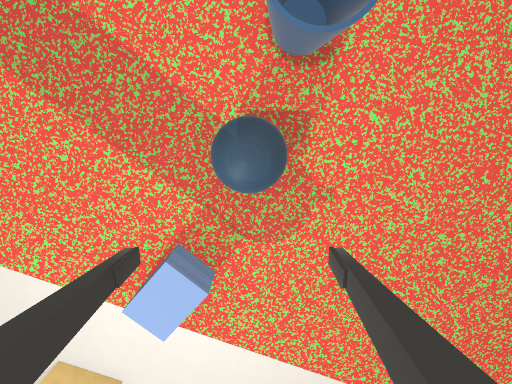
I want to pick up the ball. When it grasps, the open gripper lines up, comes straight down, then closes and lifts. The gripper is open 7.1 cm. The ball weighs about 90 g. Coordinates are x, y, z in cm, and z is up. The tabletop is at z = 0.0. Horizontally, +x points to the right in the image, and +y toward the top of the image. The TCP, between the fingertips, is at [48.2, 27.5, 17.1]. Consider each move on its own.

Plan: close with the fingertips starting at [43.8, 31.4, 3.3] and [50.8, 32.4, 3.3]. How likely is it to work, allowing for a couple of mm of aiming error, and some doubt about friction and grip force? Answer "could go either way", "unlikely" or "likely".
could go either way

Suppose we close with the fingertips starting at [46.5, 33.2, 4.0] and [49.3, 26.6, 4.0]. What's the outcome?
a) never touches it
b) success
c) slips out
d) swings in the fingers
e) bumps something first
b
